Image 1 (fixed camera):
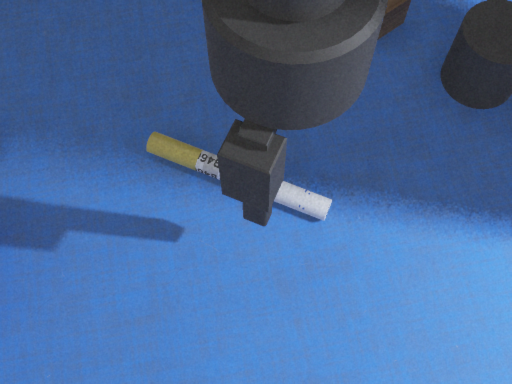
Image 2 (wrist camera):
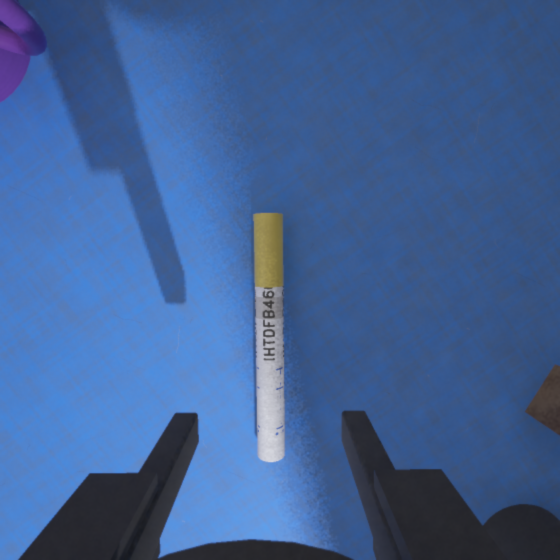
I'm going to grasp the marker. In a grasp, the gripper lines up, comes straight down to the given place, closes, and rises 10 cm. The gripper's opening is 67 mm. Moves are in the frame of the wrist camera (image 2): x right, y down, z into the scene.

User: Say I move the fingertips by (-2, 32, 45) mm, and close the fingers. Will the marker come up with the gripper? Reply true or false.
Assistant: true

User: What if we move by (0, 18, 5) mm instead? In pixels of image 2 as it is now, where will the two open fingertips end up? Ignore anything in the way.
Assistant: (201, 459) and (339, 458)
